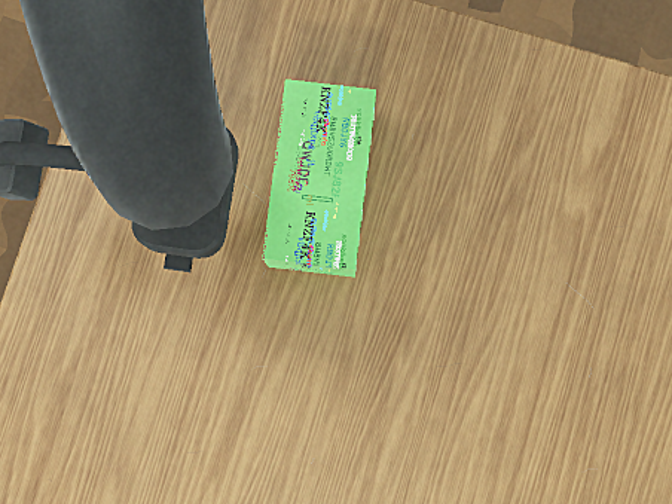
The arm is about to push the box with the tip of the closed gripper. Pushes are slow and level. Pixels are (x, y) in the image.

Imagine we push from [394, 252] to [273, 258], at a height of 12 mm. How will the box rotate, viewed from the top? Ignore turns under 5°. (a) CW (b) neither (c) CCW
a
